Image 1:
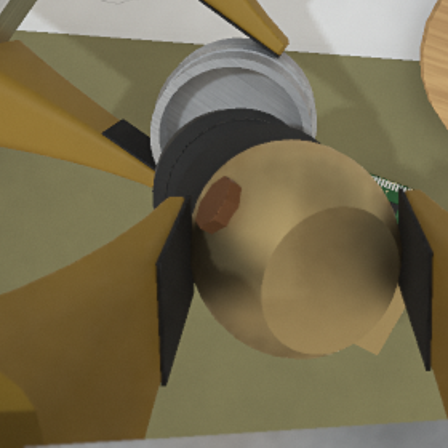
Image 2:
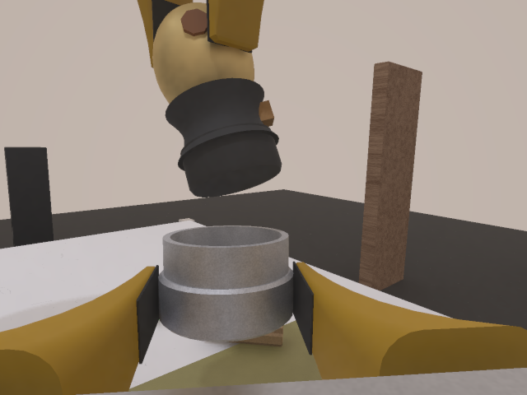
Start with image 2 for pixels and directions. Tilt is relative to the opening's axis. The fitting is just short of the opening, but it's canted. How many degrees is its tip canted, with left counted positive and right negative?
-15°
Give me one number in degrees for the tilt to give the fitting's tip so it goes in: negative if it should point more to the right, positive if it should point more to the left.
+15°
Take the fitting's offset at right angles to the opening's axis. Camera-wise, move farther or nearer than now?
Nearer
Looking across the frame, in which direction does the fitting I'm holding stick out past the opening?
To the right.
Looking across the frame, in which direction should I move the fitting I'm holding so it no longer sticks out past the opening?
To the left.
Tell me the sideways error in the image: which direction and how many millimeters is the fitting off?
Right, 3 mm
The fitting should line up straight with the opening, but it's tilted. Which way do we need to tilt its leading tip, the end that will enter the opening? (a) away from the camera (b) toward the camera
a
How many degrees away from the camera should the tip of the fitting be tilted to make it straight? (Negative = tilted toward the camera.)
16°
